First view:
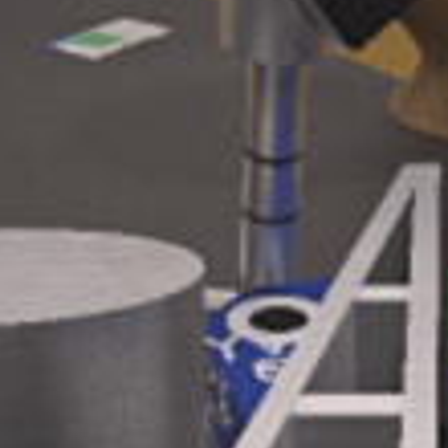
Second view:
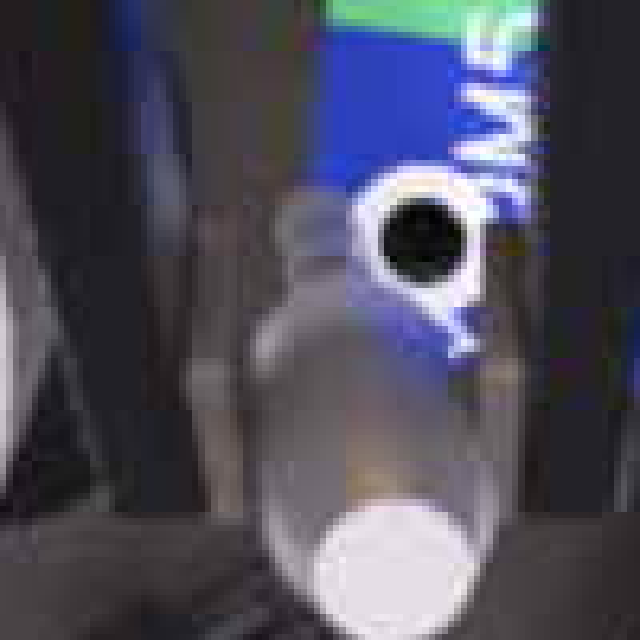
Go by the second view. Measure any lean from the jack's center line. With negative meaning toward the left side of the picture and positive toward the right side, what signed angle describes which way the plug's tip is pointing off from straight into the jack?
-7°

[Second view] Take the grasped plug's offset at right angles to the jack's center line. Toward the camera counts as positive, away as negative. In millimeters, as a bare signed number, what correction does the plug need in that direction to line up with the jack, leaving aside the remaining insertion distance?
-1.1

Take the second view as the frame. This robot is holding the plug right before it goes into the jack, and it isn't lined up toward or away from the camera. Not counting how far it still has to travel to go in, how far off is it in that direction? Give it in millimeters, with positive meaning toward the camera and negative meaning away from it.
+1.1 mm

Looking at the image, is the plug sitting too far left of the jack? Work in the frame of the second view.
Yes

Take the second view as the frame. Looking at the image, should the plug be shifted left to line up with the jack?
No
